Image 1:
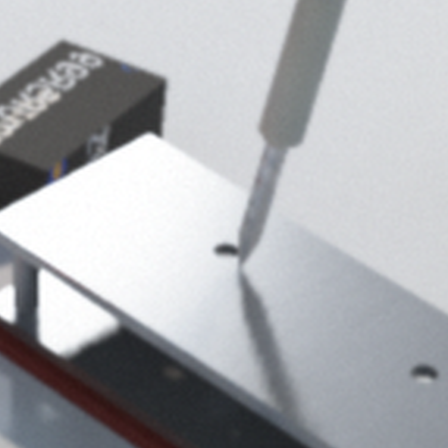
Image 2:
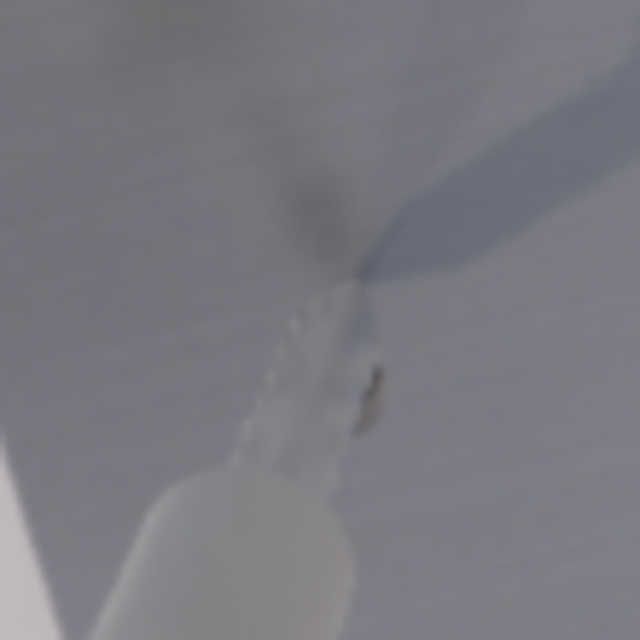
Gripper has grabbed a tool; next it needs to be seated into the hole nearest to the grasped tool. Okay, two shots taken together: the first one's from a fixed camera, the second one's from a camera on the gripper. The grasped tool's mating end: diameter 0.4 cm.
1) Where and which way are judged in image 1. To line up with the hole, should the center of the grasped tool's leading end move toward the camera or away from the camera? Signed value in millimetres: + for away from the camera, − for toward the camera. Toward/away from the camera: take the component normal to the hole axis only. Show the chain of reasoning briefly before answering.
Image 1: tip at [240, 267], hole at [226, 250]
Image 2: tip at [356, 285], hole at [336, 395]
Let g be the gap along the axis, d the offset away from image 1's camera, and s the offset to the right in image 1
s ≈ 2.4 mm
In image 1 it looks -2.7 mm out along the axis: 0.81 g + 0.58 d = -2.7
In image 2 it looks 1.6 mm across the axis (right is positive): -0.68 d - 0.74 s = 1.6
Solving: g = 0.2 mm, d = -5.0 mm
So: 5.0
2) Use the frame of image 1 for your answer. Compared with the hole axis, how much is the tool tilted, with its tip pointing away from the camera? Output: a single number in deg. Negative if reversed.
-4
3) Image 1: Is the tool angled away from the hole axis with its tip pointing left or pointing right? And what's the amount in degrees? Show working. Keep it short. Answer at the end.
Tip at [240, 267]
50 mm back along its center line: [315, 19]
If it were straight, that would be at [249, 21]
The difference has a component of 66.1 px right
At about 6.0 px/mm, that's 66.1 / 6.0 = 11.0 mm
Its rear end leans asin(11.0 / 50) = 13° that way, so its tip points left
So: 13° left
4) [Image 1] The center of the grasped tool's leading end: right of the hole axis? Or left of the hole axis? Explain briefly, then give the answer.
Tip at [240, 267], hole at [226, 250]
Gap along the axis ≈ 0.2 mm
Pushed straight in, it lands at [239, 268]
Its miss has a component of 14.0 px right
Scale that way ≈ 5.79 px/mm
Offset = 14.0 / 5.79 = 2.4 mm
So: Right
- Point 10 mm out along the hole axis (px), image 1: [228, 203]
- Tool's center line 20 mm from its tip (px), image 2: [278, 481]
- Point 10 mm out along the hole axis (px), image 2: [353, 504]
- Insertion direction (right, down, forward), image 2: [0.03, -0.61, 0.79]
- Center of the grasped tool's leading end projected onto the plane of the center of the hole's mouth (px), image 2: [355, 283]
